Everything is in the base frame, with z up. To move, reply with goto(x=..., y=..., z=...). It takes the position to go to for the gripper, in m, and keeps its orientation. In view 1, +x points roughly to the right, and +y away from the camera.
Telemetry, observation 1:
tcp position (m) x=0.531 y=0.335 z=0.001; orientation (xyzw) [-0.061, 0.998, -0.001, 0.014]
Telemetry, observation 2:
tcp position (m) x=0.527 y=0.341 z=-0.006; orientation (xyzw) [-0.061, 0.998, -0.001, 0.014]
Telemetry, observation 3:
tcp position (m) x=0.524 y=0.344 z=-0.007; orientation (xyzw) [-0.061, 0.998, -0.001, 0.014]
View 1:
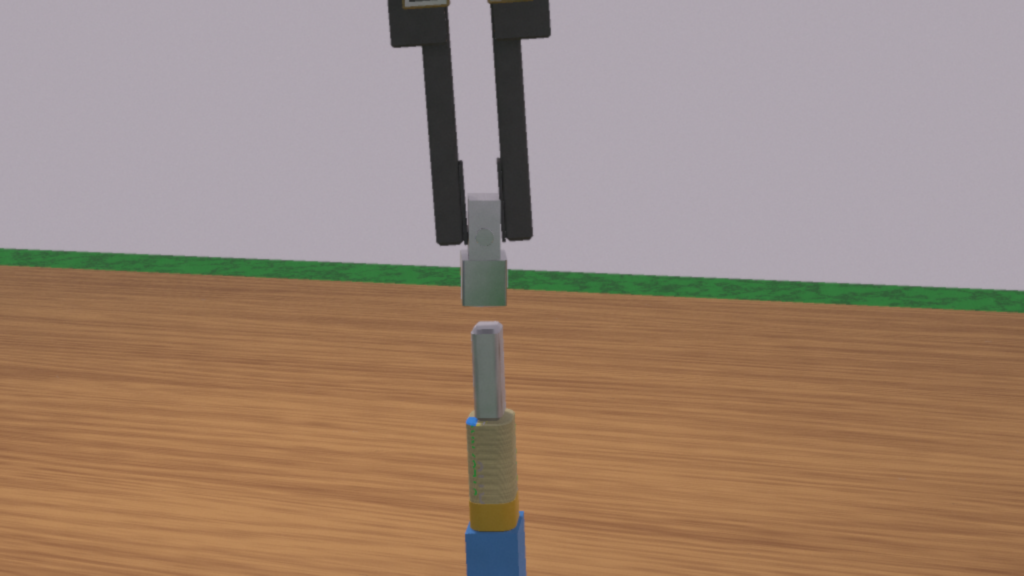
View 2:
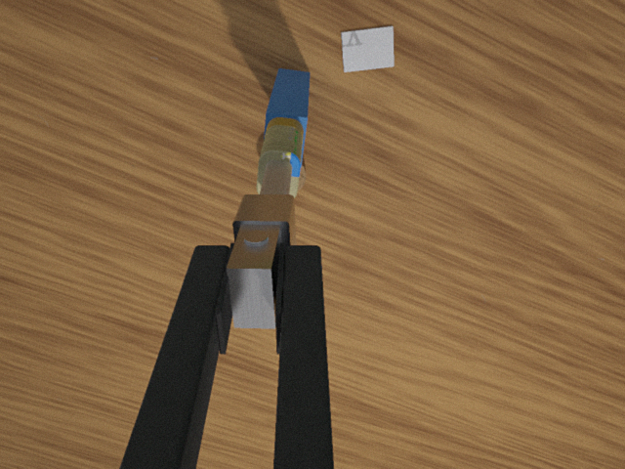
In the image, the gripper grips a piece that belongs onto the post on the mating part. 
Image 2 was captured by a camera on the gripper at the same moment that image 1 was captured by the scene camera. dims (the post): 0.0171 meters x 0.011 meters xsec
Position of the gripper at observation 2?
x=0.527 y=0.341 z=-0.006
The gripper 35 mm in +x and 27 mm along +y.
goto(x=0.559, y=0.371, z=-0.007)
